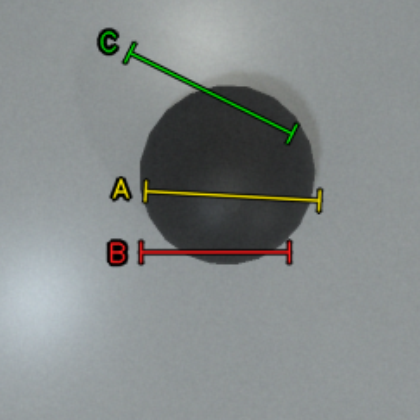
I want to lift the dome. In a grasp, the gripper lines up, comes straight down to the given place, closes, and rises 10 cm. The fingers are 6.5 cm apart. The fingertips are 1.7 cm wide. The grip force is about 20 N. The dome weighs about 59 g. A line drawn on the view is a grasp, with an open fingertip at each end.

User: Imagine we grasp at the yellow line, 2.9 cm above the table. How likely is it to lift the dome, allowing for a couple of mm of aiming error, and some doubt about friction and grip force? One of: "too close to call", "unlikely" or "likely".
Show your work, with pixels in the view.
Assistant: Open fingertips: (145, 191) and (319, 200)
Way in: clear.
The fingers overlap it by 0.7 cm from their tips.
They meet a corner or a slope.
That's too steep for friction to hold.
Answer: unlikely
